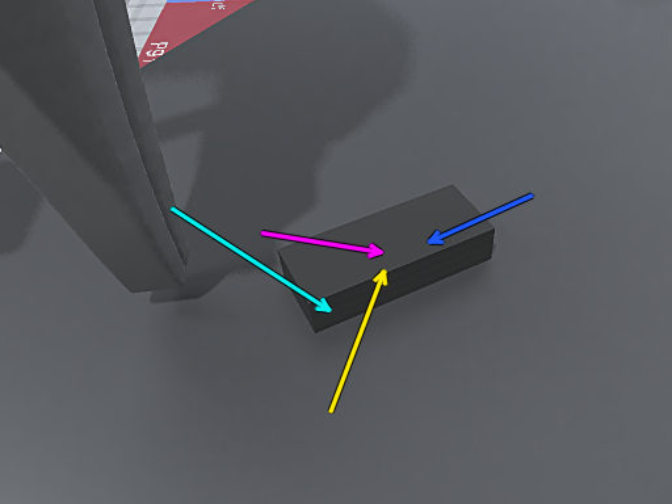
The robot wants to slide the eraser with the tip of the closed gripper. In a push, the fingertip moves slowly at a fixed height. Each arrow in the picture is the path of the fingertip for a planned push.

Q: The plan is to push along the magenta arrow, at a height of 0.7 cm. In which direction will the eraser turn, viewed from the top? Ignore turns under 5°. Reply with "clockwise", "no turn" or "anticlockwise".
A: anticlockwise
